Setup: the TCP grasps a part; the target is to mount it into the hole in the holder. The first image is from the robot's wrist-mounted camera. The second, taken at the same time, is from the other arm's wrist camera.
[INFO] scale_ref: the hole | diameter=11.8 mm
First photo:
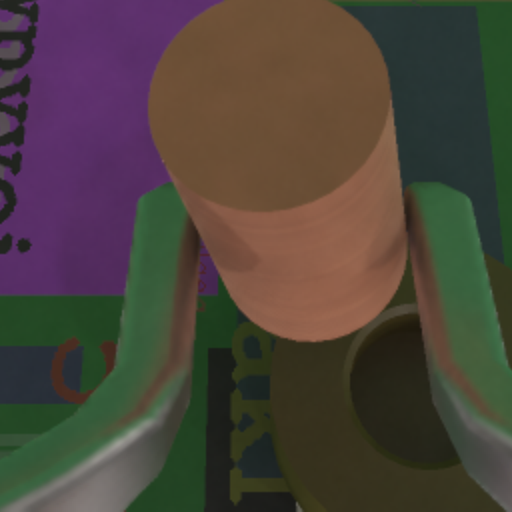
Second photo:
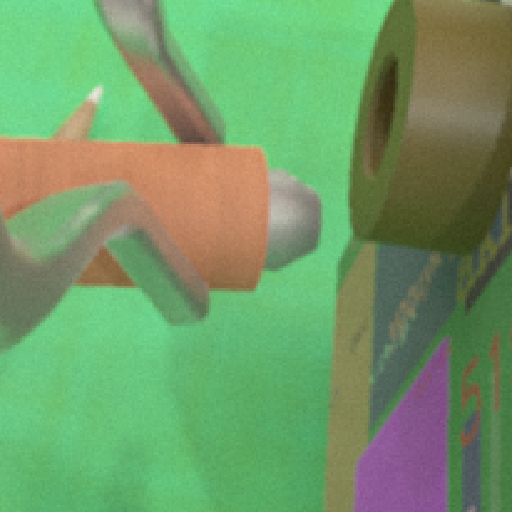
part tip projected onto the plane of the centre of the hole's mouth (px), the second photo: (356,228)
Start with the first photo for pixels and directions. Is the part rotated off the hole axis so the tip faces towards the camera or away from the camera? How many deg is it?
away, 2°
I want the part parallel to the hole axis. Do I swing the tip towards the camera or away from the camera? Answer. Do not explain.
towards
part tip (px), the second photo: (314,221)
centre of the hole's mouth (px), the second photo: (379,116)
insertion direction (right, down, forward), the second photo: [0.99, 0.15, -0.02]
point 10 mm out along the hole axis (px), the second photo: (279,101)
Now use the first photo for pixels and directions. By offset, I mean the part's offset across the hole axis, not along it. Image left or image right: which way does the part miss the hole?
Image left
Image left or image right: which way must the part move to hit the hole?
Image right
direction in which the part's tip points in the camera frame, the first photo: [0.13, 0.55, 0.82]
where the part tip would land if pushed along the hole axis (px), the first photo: (318,287)
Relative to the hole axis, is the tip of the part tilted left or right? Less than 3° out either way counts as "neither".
right
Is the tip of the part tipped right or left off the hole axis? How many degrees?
right, 7°
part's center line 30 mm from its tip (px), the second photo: (18,211)
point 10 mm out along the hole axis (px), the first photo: (437,349)
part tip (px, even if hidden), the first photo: (319,271)
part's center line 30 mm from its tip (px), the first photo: (272,112)
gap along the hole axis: 0.43 cm
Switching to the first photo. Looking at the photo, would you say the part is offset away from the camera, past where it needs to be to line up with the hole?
Yes
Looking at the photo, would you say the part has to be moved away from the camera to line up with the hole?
No
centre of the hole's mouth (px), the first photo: (423,383)
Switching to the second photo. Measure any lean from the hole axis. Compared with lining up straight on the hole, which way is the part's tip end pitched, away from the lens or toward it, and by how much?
Away from the lens, 4°
